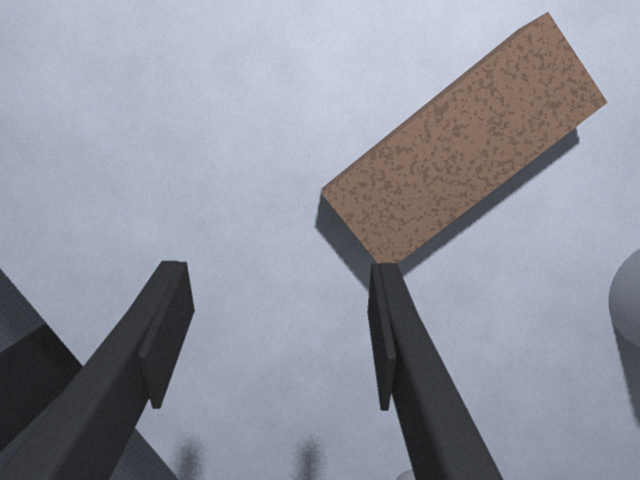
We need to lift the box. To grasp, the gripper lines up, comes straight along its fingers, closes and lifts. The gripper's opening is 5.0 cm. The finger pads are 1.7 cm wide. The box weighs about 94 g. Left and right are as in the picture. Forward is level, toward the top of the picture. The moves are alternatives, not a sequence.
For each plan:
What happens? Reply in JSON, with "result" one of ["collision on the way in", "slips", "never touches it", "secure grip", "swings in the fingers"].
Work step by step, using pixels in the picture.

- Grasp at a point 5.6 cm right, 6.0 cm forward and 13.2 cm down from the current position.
Open fingertips: [355, 106] and [448, 107]
Their height above the table: 5.2 cm
Way in: clear.
Between the pads: nothing. They close 1.2 cm short of it.
Answer: {"result": "never touches it"}

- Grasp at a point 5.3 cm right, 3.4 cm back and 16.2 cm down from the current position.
Open fingertips: [345, 261] and [423, 262]
Their height above the table: 2.2 cm
Way in: clear.
The fingers overlap it by 1.6 cm from their tips.
They meet a corner or a slope.
That's too steep for friction to hold.
Answer: {"result": "slips"}
